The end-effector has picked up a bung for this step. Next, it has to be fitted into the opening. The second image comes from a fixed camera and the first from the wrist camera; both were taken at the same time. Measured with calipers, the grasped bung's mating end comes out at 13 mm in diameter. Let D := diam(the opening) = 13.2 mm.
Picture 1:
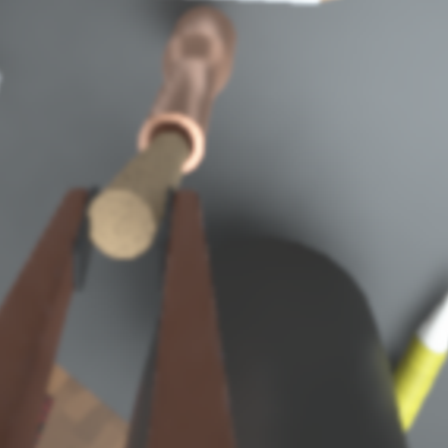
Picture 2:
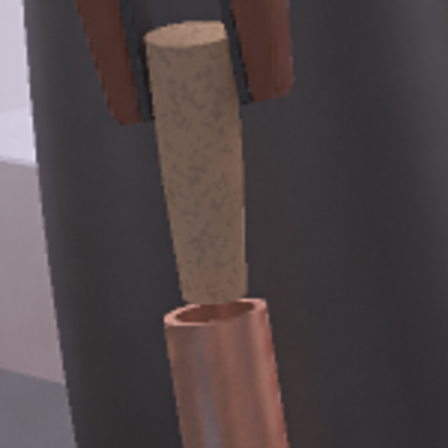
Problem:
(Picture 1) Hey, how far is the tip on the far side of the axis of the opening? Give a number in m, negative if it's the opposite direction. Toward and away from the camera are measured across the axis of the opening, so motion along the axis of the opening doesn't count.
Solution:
0.0010
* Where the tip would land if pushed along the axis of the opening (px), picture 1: [170, 147]
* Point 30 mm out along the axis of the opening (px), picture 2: [186, 127]
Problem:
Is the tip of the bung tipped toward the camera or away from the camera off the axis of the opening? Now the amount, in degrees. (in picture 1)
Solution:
Away, 4°
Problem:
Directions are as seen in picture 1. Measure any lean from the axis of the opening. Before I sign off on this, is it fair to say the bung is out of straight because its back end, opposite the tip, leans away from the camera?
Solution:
No
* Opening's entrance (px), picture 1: [170, 143]
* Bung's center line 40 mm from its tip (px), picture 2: [190, 52]
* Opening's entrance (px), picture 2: [215, 311]
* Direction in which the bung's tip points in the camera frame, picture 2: [0.09, 0.95, 0.29]
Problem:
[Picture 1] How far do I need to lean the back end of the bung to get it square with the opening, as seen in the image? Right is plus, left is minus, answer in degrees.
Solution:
7°
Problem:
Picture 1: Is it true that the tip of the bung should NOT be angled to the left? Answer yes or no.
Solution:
no
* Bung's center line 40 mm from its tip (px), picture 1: [125, 217]
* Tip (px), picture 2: [214, 294]
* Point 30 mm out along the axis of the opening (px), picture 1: [152, 201]
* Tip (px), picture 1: [169, 152]
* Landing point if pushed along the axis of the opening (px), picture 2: [217, 310]
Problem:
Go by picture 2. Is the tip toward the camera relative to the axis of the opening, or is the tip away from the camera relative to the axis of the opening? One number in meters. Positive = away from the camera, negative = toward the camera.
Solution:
0.0010
